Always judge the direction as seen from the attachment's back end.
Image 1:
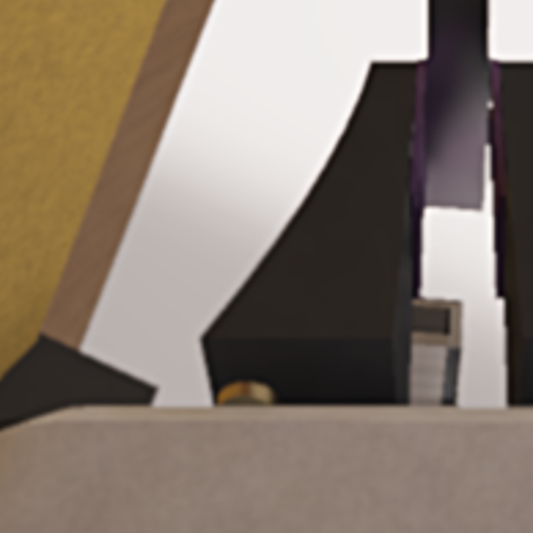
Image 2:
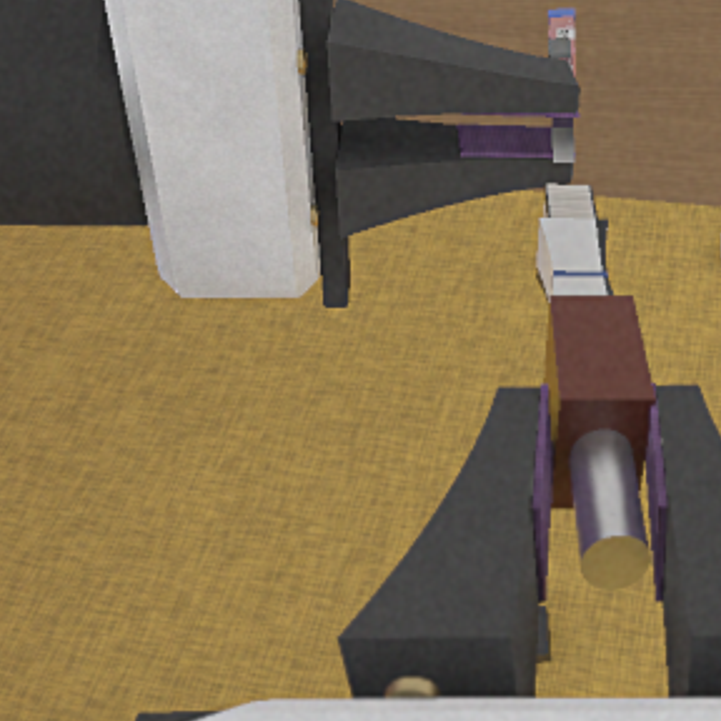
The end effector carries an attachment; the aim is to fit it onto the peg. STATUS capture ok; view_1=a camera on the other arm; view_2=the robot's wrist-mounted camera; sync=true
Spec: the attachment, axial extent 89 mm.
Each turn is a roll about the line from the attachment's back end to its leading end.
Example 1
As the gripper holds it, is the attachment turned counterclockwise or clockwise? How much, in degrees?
Clockwise, 6°
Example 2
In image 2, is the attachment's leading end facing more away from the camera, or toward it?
Away
